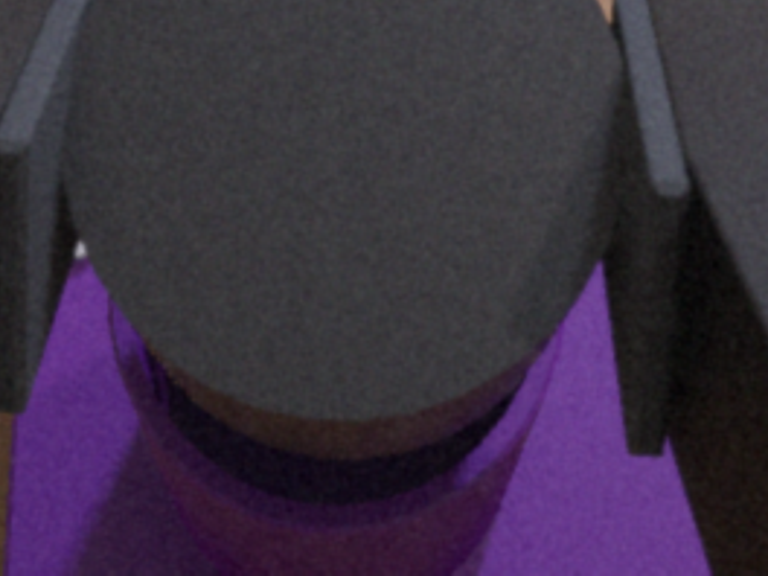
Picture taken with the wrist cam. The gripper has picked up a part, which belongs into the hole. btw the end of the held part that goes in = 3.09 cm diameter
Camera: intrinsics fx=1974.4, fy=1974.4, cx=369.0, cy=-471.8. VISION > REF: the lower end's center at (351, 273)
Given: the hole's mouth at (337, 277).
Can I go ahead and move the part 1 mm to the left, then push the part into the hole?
Yes. It's already straight, so go ahead.
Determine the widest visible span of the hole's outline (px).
430 px
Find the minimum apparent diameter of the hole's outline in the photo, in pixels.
412 px
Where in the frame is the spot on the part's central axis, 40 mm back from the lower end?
(345, 113)
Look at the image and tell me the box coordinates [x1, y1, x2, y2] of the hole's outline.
[131, 76, 543, 504]
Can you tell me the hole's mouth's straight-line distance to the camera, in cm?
15.9 cm
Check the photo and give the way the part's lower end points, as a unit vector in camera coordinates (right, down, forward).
[0.00, 0.55, 0.84]
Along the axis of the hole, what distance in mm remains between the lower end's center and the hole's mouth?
Can't tell exactly from nearly end-on: probably 0 to 10 mm. A side view would help.
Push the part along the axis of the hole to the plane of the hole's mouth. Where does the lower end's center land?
(351, 279)
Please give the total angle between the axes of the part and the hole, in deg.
2°
